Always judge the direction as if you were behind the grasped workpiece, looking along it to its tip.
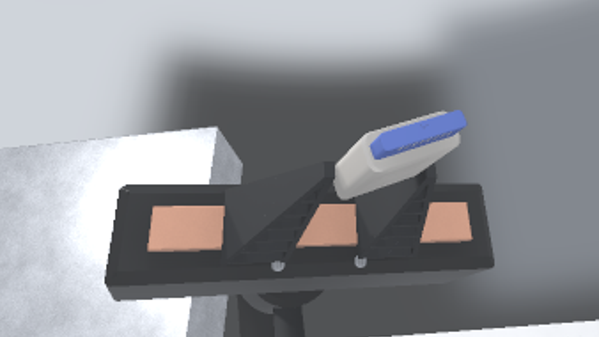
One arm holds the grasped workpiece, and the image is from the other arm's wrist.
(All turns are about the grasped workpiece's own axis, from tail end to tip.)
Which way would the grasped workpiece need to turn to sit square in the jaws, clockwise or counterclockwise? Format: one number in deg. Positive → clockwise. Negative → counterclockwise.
-17
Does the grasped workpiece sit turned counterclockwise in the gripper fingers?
No
